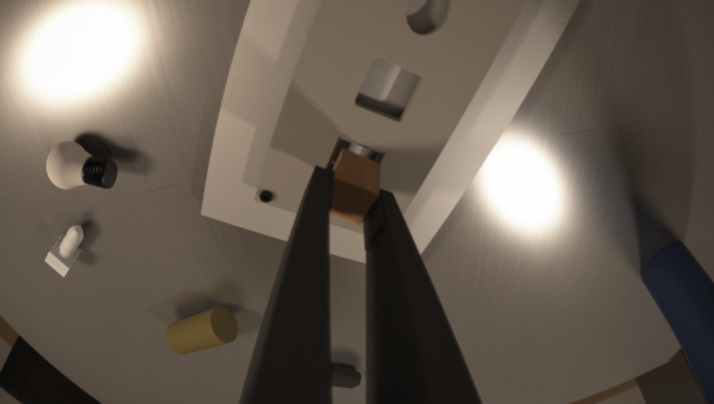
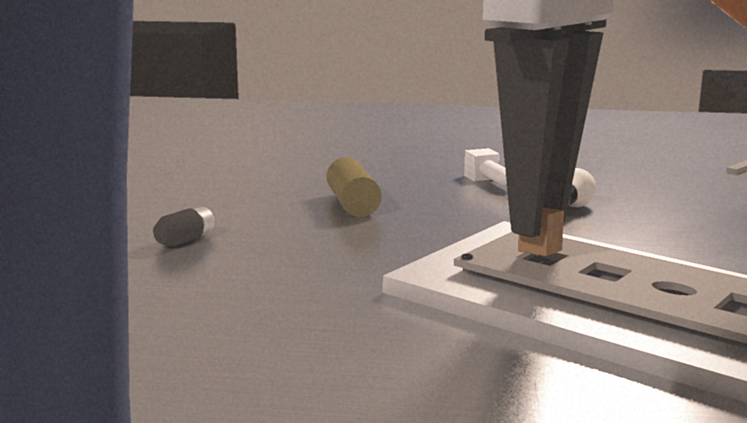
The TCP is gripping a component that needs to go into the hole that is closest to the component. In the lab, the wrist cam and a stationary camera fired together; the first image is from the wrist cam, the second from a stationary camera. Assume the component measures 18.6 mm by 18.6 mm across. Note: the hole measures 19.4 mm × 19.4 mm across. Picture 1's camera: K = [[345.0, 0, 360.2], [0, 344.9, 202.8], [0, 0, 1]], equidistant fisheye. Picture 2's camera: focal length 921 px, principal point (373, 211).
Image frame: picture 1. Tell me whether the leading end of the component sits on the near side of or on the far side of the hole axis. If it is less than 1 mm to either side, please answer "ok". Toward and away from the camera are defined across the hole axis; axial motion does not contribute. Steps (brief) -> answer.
Picture 1: leading end at (353, 170), hole at (353, 165)
Picture 2: leading end at (540, 251), hole at (542, 256)
Let g be the gap along the axis, d the offset away from picture 1's camera, and s the offset to the right in picture 1
s ≈ 0.2 mm
In picture 1 it looks 2.8 mm out along the axis: 0.5 g + 0.87 d = 2.8
In picture 2 it looks 3.0 mm out along the axis: 0.94 g + 0.02 d - 0.33 s = 3.0
Solving: g = 3.2 mm, d = 1.4 mm
Answer: Far side

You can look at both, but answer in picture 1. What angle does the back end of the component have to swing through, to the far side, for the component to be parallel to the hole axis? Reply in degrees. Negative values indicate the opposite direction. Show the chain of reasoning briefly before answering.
Leading end at (353, 170)
20 mm back along its center line: (349, 196)
If it were straight, that would be at (354, 195)
The difference has a component of 1.3 px to the far side
At about 1.97 px/mm, that's 1.3 / 1.97 = 0.7 mm
Its back end leans asin(0.7 / 20) = 2° that way, so its leading end points to the near side
Answer: -2

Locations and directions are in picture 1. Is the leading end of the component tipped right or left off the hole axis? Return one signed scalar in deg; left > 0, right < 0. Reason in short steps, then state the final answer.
Leading end at (353, 170)
20 mm back along its center line: (349, 196)
If it were straight, that would be at (354, 195)
The difference has a component of 5.0 px left
At about 2.41 px/mm, that's 5.0 / 2.41 = 2.1 mm
Its back end leans asin(2.1 / 20) = 6° that way, so its leading end points right
Answer: -6
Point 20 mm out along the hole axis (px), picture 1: (353, 188)
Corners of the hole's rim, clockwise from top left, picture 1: (341, 140), (380, 154), (364, 187), (326, 174)
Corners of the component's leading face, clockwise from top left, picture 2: (517, 251), (534, 246), (562, 250), (546, 256)
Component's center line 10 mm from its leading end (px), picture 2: (540, 234)
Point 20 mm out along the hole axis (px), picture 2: (544, 223)
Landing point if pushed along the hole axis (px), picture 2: (539, 256)
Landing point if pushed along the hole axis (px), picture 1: (353, 167)

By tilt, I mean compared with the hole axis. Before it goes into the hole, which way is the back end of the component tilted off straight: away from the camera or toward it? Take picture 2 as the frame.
The back end is tilted 6° away from the camera.

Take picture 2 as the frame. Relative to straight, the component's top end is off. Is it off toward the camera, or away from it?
away

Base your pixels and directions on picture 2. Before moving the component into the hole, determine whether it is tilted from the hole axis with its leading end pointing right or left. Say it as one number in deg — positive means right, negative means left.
2
